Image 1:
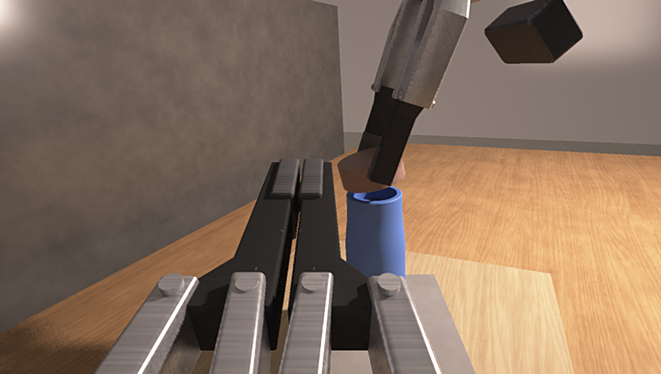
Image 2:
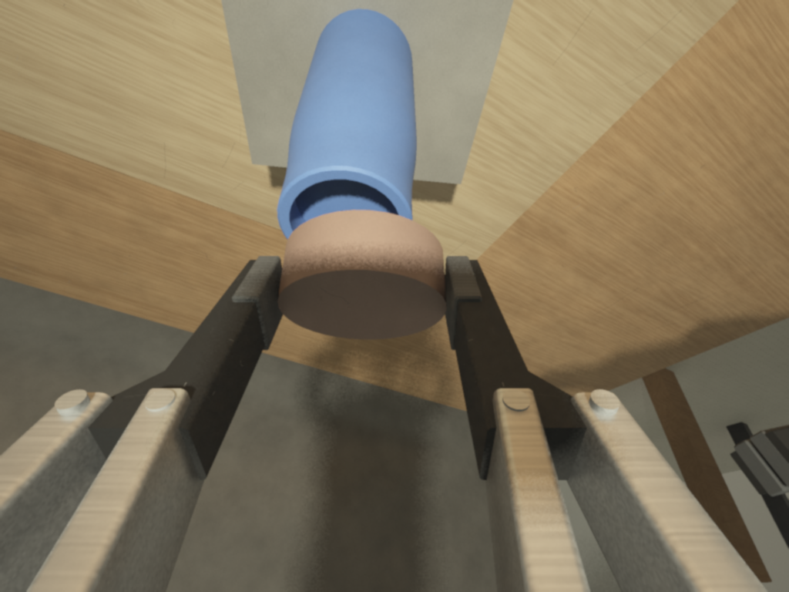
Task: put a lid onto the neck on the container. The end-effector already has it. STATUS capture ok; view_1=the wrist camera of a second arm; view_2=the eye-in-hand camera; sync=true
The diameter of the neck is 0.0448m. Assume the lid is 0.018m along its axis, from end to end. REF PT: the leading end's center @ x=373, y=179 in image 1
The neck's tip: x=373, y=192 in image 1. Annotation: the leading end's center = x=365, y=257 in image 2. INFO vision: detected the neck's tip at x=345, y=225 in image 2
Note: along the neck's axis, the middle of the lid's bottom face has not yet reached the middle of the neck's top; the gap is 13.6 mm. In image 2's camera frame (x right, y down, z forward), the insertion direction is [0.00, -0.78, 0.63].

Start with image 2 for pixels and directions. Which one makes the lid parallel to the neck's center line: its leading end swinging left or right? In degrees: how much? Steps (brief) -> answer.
Leading end at x=365, y=257
10 mm back along its center line: x=364, y=286
If it were straight, that would be at x=363, y=282
The difference has a component of 1.0 px right
At about 3.33 px/mm, that's 1.0 / 3.33 = 0.3 mm
Its back end leans asin(0.3 / 10) = 2° that way, so its leading end points left
Final answer: right, 2°
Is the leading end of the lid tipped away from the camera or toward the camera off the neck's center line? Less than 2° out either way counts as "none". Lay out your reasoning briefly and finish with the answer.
If it were straight, the lid would be seen about 47° from end-on
It's seen about 59° from end-on
Its back end leans 59 - 47 = 12° away from the camera, so its leading end points toward the camera
Final answer: toward
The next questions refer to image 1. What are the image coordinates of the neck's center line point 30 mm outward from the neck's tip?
x=373, y=156
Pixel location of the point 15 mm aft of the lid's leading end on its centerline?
x=369, y=161
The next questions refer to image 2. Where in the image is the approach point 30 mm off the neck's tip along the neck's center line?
x=337, y=296
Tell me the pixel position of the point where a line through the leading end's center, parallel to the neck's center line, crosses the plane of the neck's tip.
x=367, y=228
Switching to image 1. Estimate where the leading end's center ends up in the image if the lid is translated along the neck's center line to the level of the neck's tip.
x=374, y=196
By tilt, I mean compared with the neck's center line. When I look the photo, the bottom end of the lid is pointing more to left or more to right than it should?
right
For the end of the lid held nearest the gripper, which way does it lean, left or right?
left
